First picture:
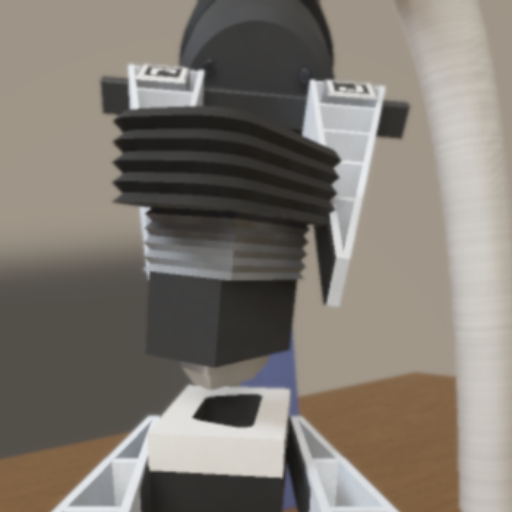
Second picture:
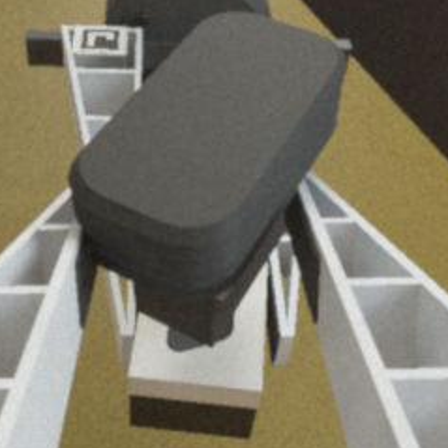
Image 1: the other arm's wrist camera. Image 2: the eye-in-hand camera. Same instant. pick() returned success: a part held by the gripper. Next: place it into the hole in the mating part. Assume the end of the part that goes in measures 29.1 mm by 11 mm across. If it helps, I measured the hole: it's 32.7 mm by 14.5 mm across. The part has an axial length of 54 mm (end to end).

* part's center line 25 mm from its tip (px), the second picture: (215, 213)
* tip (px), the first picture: (220, 381)
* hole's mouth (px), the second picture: (204, 292)
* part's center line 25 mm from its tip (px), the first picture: (229, 274)

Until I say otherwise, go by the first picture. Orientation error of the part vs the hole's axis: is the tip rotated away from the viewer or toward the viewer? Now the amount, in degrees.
0°
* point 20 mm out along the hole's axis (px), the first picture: (229, 323)
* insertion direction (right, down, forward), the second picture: [-0.05, 0.67, 0.74]

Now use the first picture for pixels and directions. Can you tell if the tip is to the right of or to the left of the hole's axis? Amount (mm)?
2.0 mm left

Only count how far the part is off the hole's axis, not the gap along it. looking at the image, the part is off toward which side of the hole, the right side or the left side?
the left side
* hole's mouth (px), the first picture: (228, 408)
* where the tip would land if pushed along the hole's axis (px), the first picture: (220, 405)

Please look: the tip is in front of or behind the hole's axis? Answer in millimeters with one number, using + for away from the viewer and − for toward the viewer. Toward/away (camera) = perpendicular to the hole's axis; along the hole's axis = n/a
+2.4

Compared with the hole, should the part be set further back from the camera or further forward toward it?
Further forward
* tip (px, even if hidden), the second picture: (215, 286)

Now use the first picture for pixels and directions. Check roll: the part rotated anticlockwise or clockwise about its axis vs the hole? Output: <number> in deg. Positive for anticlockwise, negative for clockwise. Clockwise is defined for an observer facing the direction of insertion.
-24

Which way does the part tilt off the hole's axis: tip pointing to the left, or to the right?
left
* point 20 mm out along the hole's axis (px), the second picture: (210, 238)
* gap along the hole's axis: 6.0 mm
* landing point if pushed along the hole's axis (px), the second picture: (213, 301)

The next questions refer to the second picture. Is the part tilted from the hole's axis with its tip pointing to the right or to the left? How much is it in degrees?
4° right

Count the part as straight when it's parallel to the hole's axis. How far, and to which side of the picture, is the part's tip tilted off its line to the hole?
4° to the right
